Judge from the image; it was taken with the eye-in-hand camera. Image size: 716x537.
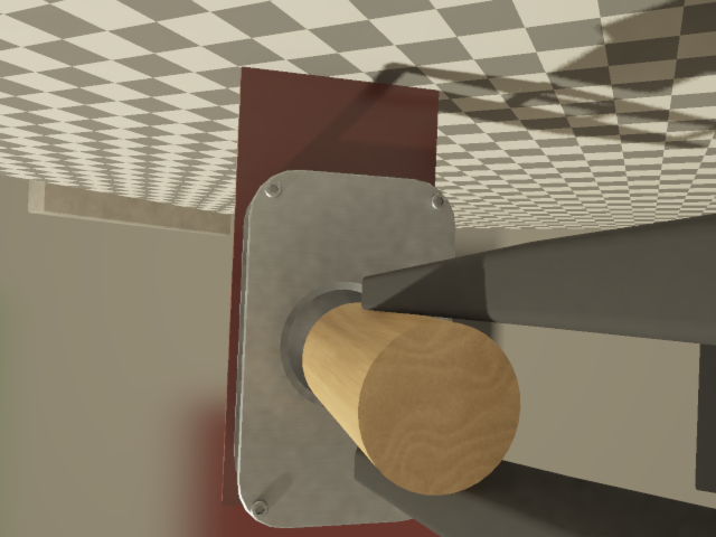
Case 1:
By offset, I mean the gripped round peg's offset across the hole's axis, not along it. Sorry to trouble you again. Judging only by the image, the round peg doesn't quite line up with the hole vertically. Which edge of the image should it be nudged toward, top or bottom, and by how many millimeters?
Top, 1 mm
